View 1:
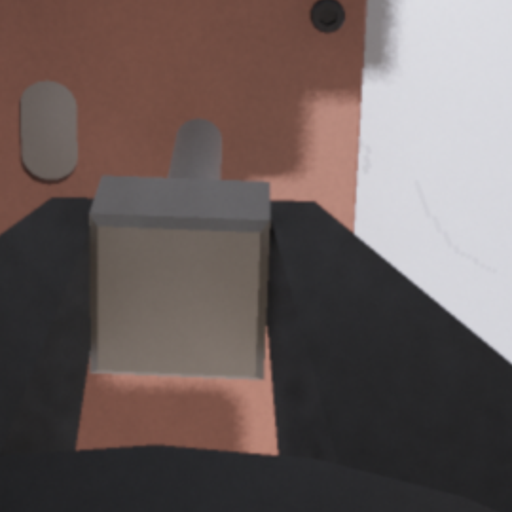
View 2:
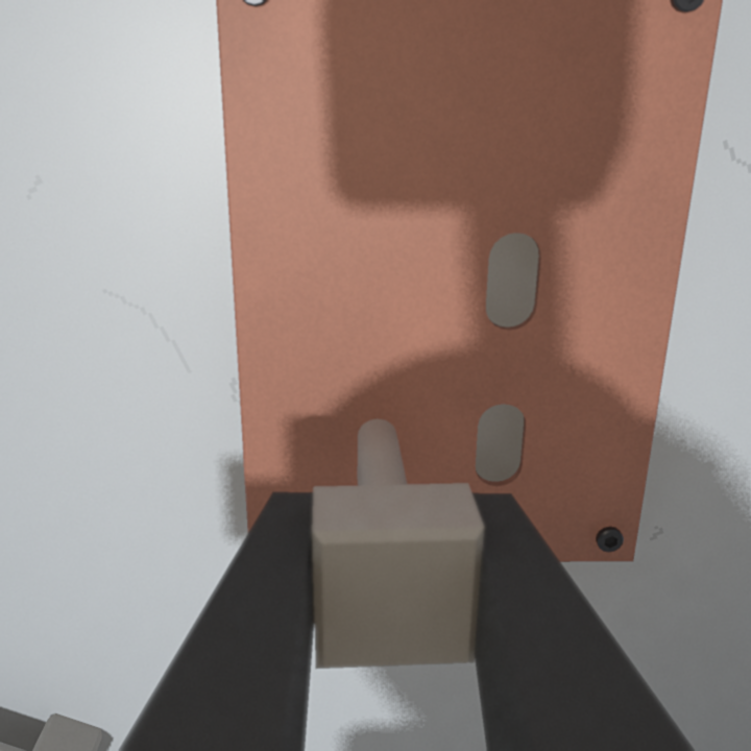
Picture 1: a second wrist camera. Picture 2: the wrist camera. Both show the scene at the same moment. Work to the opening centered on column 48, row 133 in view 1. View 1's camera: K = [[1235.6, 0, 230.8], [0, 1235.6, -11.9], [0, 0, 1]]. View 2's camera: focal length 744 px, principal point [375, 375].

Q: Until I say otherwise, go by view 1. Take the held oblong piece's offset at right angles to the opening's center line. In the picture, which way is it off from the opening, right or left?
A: right
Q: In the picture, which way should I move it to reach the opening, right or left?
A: left
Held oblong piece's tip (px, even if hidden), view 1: [198, 164]
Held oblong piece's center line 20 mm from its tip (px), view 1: [188, 229]
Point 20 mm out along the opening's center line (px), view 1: [25, 192]
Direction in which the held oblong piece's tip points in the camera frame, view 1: [0.03, -0.26, 0.96]
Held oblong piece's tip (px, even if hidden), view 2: [376, 456]
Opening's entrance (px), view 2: [500, 446]
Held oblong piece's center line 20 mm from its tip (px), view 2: [386, 523]
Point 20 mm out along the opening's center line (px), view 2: [525, 506]
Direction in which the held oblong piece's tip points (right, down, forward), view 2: [-0.06, -0.36, 0.93]
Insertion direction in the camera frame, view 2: [-0.03, -0.36, 0.93]
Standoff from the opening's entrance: 6.5 mm
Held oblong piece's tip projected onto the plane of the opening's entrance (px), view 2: [375, 438]
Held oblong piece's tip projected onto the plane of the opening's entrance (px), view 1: [199, 146]
